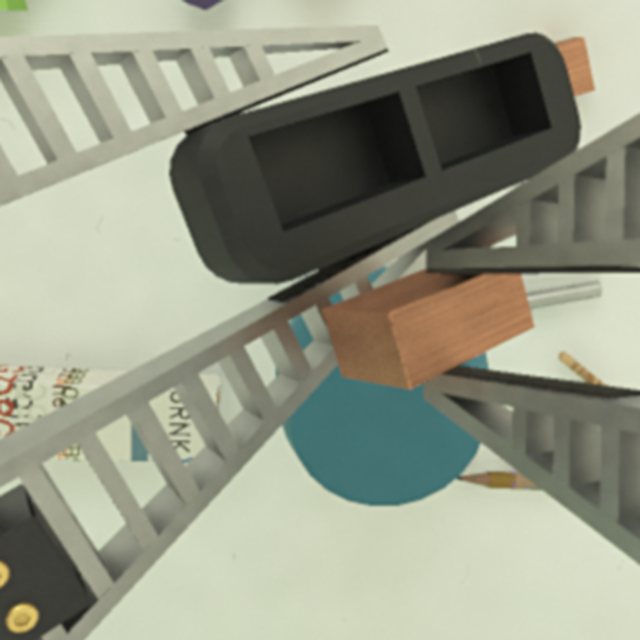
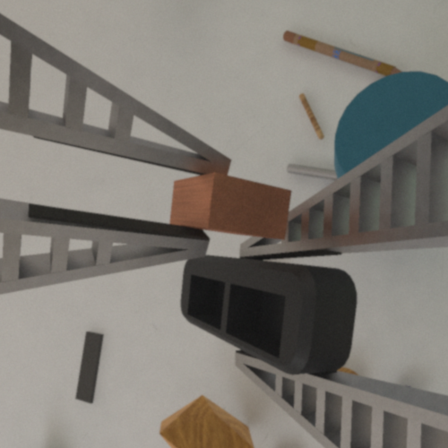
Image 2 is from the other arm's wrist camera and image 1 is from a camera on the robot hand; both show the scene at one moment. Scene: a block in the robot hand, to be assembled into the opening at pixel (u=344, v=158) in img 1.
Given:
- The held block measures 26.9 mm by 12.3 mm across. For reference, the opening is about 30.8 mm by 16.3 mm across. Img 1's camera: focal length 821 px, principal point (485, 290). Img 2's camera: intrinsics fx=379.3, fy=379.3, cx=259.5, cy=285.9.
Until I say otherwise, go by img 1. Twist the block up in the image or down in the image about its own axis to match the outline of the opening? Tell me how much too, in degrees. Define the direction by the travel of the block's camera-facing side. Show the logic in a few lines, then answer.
Across its leading end, its midline runs from (385, 283) to (403, 348)
Matched to the opening, that would run from (383, 284) to (405, 347)
So it's rolled about 3° up in the image
Answer: 3° down
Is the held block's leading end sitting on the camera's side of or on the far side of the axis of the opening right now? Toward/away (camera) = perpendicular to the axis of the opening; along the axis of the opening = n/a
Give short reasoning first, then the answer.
Img 1: leading end at (394, 316), opening at (344, 158)
Img 2: leading end at (260, 214), opening at (252, 316)
Let g be the gap along the axis, d the offset away from img 1's camera, and s the offset downward in img 1
s ≈ 28.4 mm
In img 1 it looks 1.6 mm out along the axis: 0.5 g + 0.85 d - 0.17 s = 1.6
In img 2 it looks -2.0 mm out along the axis: 0.86 g + 0.46 d - 0.23 s = -2.0
Solving: g = 1.8 mm, d = 6.5 mm
Answer: Far side
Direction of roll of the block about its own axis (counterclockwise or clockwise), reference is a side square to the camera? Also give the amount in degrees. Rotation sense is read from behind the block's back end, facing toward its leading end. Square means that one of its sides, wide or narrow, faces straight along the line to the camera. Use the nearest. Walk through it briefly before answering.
Across its leading end, its midline runs from (385, 283) to (403, 348)
Square to the camera, that would run from (397, 282) to (392, 350)
So it's rolled about 23° counterclockwise
Answer: 23° counterclockwise
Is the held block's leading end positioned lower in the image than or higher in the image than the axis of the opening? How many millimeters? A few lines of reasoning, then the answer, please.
Leading end at (394, 316), opening at (344, 158)
Gap along the axis ≈ 1.5 mm
Pushed straight in, it lands at (390, 316)
Its miss has a component of 160.7 px down in the image
Scale that way ≈ 5.65 px/mm
Offset = 160.7 / 5.65 = 28.4 mm
Answer: 28.4 mm lower
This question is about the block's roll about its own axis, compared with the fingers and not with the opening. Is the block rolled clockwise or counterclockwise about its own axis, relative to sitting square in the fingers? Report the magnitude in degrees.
20° counterclockwise
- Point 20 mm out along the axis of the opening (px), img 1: (407, 143)
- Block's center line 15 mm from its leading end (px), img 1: (443, 319)
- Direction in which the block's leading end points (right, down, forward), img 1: [-0.63, -0.01, 0.78]
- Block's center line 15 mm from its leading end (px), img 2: (212, 206)
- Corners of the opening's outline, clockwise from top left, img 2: (230, 283), (285, 296), (278, 358), (225, 332)
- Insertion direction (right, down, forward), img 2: [0.85, 0.05, 0.53]
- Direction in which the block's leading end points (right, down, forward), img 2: [0.85, 0.05, 0.53]
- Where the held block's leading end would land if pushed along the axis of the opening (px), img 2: (265, 215)
